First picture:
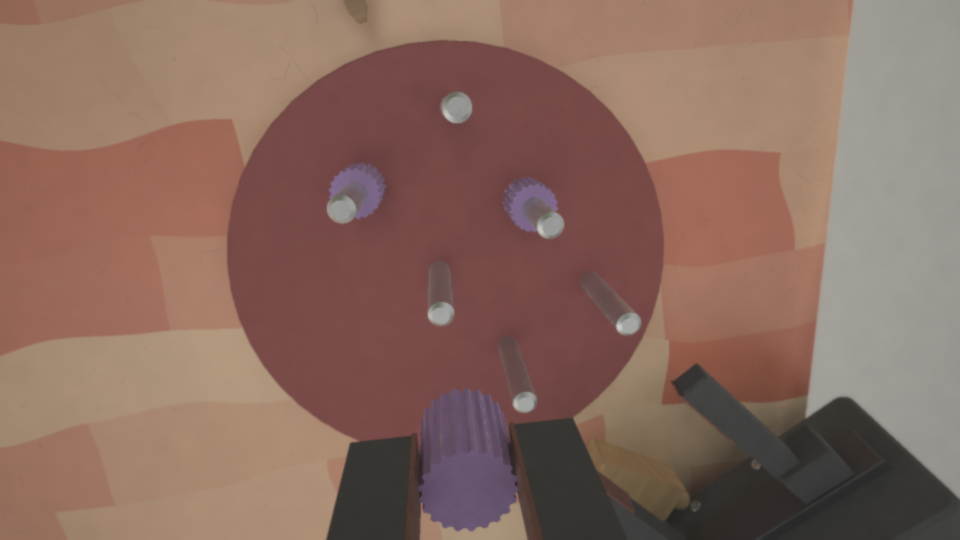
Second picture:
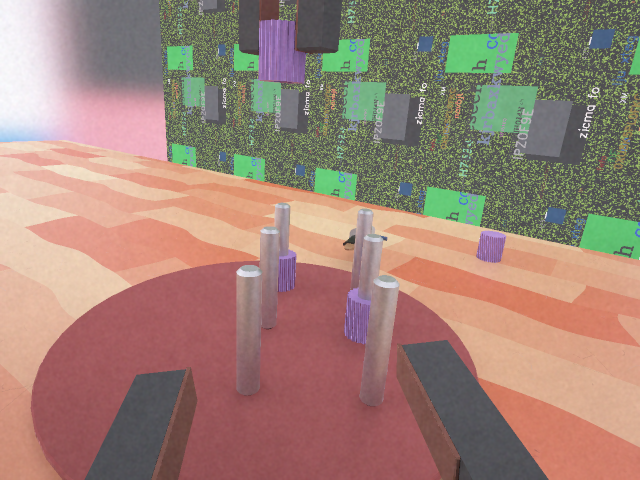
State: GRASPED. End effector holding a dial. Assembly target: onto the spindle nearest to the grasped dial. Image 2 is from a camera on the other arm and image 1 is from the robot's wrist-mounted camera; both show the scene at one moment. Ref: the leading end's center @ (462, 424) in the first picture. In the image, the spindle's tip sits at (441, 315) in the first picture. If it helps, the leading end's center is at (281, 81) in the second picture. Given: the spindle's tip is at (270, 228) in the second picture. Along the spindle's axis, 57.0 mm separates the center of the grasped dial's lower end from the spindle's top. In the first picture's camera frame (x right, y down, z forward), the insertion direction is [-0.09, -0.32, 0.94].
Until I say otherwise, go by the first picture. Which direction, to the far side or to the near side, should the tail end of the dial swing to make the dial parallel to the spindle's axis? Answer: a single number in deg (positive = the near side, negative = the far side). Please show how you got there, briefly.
Leading end at (462, 424)
10 mm back along its center line: (465, 457)
If it were straight, that would be at (465, 457)
The difference has a component of 0.0 px to the near side
At about 4.53 px/mm, that's 0.0 / 4.53 = 0.0 mm
Its tail end leans asin(0.0 / 10) = 0° that way
=> 0
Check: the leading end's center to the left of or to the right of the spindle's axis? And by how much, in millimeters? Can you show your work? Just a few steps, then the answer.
Leading end at (462, 424), spindle at (441, 315)
Gap along the axis ≈ 57.0 mm
Pushed straight on, it lands at (452, 314)
Its miss has a component of 11.4 px right
Scale that way ≈ 3.26 px/mm
Offset = 11.4 / 3.26 = 3.5 mm
=> Right, 3.5 mm
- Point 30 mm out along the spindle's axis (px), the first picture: (443, 362)
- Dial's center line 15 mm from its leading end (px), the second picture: (283, 36)
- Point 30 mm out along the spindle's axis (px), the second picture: (272, 155)
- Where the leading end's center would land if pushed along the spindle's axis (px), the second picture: (276, 230)
